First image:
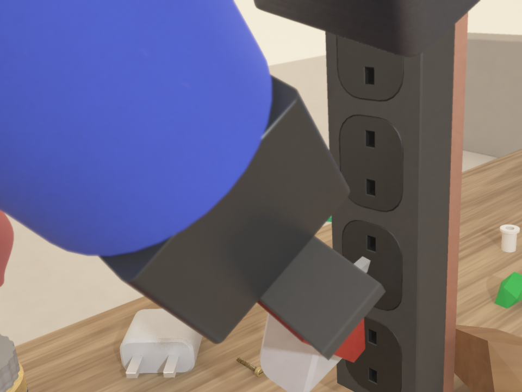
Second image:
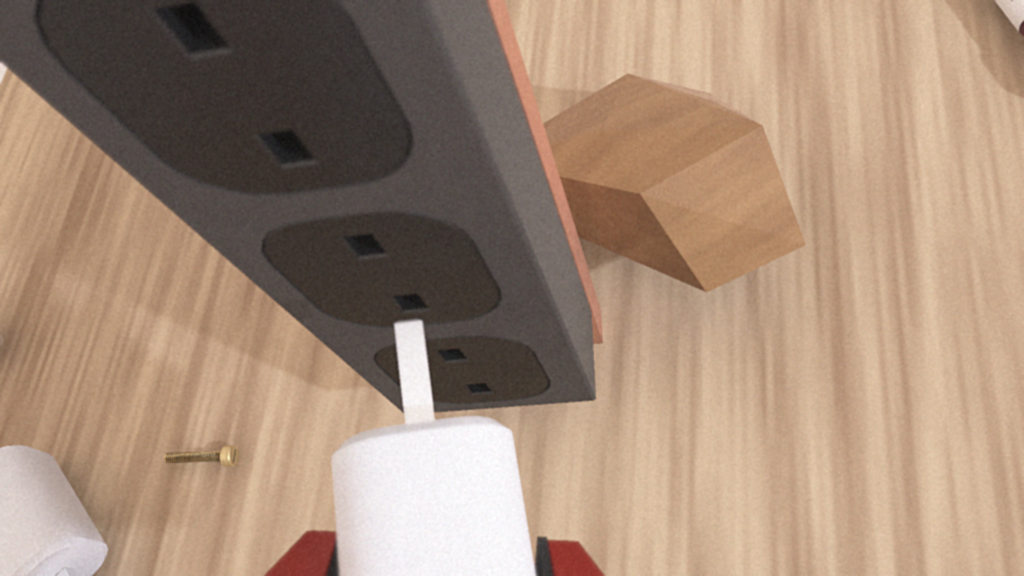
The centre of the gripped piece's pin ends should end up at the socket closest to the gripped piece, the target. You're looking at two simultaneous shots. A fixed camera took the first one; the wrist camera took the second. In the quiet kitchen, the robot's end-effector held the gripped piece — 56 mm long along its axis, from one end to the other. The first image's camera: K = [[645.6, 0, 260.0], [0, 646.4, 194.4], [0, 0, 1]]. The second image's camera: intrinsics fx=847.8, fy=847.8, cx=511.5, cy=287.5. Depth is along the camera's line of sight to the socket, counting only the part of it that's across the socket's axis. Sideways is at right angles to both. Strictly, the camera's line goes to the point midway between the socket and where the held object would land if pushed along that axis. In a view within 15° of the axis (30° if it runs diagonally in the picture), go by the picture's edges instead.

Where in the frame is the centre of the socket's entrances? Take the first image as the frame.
[371, 265]
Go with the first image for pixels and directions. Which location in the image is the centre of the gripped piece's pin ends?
[359, 283]
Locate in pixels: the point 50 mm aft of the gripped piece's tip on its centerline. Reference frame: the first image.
[296, 340]
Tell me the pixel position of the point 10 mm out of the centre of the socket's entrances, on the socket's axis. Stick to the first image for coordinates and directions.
[357, 273]
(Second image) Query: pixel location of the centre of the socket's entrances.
[388, 277]
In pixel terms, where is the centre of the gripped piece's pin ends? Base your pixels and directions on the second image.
[410, 353]
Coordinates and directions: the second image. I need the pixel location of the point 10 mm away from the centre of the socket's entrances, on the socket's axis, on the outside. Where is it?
[385, 332]
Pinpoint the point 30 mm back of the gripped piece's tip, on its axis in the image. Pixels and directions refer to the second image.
[432, 542]
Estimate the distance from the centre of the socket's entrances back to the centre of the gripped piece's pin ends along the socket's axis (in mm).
13.1 mm
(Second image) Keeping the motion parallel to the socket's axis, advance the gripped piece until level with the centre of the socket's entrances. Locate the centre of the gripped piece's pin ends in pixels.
[413, 281]
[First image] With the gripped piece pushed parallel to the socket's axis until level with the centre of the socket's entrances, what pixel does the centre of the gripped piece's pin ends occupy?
[377, 272]
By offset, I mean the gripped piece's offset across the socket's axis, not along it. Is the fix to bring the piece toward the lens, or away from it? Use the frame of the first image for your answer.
Away from the lens, 1.3 mm.
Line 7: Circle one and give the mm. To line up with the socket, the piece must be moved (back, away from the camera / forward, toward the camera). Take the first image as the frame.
Back, away from the camera, 1.3 mm
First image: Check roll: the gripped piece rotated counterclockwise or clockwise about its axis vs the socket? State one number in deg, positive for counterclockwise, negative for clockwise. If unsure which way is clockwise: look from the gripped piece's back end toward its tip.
-17
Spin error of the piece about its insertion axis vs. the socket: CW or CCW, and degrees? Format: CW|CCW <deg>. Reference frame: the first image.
CW 17
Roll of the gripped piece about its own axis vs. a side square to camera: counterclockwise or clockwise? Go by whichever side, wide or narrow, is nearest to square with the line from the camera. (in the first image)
counterclockwise
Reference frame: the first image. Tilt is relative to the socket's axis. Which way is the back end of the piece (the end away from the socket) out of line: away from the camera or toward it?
Toward it
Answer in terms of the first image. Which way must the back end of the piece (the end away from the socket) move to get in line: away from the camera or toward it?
Away from the camera
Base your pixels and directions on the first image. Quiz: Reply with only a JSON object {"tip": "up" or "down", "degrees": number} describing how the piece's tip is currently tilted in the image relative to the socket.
{"tip": "up", "degrees": 7}
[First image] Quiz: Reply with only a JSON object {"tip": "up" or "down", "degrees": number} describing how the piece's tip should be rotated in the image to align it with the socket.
{"tip": "down", "degrees": 7}
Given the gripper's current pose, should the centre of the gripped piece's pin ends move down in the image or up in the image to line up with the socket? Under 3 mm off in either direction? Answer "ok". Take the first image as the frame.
up
